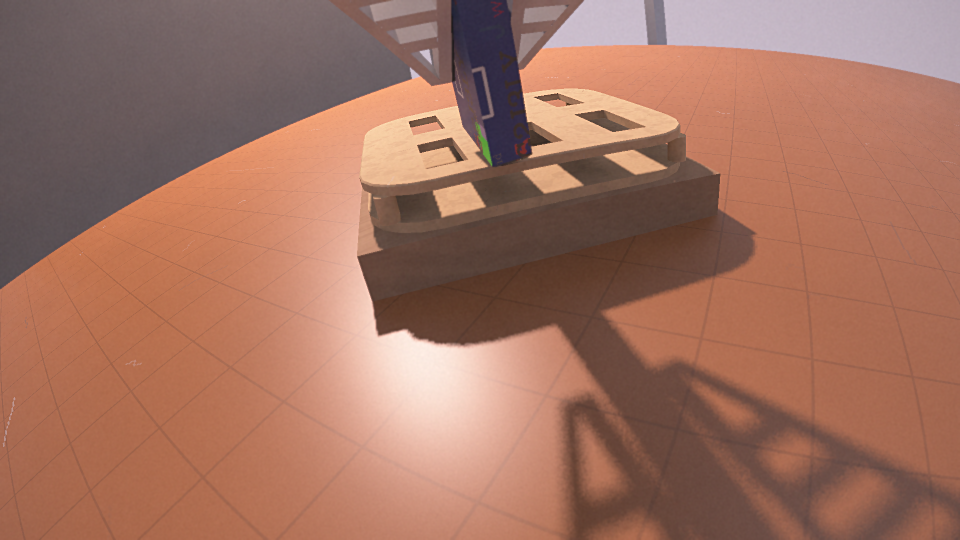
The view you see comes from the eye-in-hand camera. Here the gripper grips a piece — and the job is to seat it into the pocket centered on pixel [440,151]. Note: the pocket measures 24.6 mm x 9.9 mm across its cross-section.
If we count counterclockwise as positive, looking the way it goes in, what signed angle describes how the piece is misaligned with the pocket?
3°
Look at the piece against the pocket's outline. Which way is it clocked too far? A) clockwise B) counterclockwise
B
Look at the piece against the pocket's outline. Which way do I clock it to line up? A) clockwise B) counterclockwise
A
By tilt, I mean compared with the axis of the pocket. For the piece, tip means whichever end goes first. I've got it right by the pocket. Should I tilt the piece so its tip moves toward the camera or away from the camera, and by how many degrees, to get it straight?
Tip toward the camera, 11°
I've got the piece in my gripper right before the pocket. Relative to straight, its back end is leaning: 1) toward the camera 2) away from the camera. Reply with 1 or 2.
1
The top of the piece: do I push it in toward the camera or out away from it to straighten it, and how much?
Out away from the camera, 11 degrees
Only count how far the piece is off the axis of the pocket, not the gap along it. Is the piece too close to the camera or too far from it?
Too close
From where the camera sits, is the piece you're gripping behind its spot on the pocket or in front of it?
In front
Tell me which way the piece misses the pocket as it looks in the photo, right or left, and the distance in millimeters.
Right, 13.3 millimeters
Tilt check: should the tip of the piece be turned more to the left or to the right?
left
